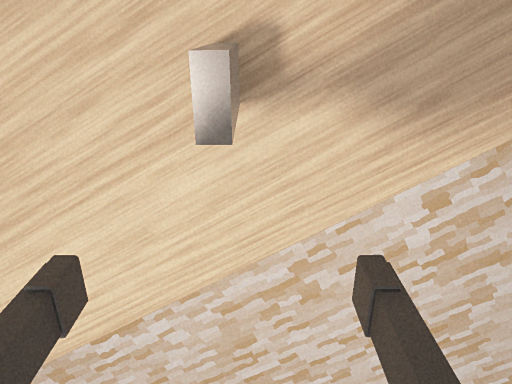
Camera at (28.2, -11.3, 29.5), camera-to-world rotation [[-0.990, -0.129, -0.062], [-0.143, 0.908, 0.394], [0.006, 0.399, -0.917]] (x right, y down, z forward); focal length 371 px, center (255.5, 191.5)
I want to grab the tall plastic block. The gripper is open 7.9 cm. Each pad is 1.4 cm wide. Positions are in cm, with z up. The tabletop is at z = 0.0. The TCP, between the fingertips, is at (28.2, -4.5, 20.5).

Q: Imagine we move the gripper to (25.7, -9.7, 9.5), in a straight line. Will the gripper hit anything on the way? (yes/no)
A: yes

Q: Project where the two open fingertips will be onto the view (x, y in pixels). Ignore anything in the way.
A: (220, 70) and (373, 70)

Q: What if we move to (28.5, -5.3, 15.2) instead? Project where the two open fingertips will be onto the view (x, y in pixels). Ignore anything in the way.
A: (129, 184) and (319, 184)

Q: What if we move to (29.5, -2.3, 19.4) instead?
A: (64, 307) and (294, 306)
